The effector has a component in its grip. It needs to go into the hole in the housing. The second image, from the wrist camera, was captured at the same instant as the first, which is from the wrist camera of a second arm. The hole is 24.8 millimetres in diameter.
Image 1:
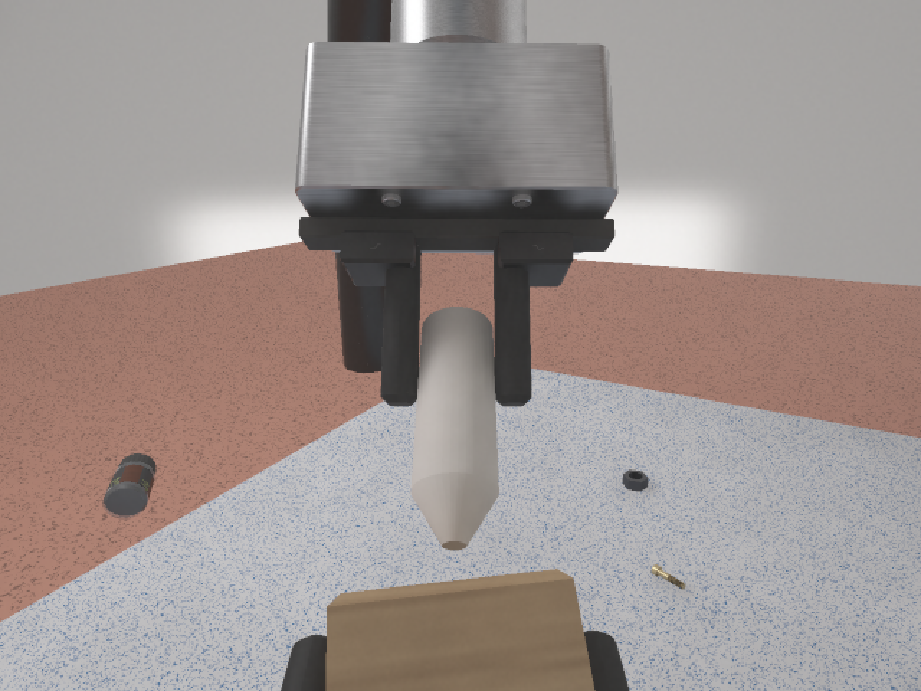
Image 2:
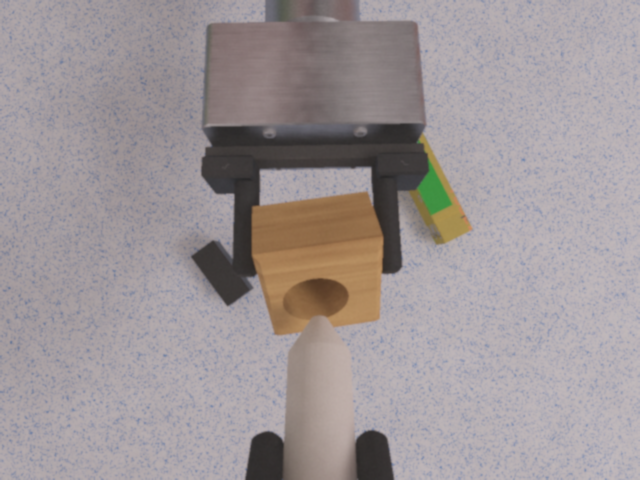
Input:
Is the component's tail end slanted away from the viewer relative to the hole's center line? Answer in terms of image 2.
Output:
yes
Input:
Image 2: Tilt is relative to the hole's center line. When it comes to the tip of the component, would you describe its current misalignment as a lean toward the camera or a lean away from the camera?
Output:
Toward
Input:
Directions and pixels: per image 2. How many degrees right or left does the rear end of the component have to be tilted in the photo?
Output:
7° right.
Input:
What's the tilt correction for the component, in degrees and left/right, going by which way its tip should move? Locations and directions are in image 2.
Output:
7° left
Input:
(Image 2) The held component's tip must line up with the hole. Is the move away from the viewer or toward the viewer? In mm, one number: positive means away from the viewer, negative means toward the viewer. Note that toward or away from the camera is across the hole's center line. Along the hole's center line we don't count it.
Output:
+2
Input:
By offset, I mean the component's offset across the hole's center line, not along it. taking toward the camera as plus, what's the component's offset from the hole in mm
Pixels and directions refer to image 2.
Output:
+2 mm
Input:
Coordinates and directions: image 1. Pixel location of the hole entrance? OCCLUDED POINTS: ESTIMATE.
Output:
(459, 593)
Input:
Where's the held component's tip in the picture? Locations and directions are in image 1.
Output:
(454, 545)
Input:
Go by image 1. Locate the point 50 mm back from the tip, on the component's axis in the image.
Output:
(456, 368)
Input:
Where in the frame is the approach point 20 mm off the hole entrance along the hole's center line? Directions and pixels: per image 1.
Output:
(450, 501)
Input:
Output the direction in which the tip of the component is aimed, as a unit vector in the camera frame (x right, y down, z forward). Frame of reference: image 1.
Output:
[0.00, 0.76, -0.65]
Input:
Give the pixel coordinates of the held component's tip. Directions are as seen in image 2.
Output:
(319, 318)
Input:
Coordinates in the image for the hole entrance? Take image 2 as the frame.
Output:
(316, 300)
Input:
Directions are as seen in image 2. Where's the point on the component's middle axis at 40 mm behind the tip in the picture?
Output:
(319, 446)
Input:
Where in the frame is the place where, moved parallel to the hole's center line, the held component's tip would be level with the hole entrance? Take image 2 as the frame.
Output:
(316, 297)
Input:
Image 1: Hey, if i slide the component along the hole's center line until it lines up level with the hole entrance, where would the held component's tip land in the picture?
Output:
(459, 593)
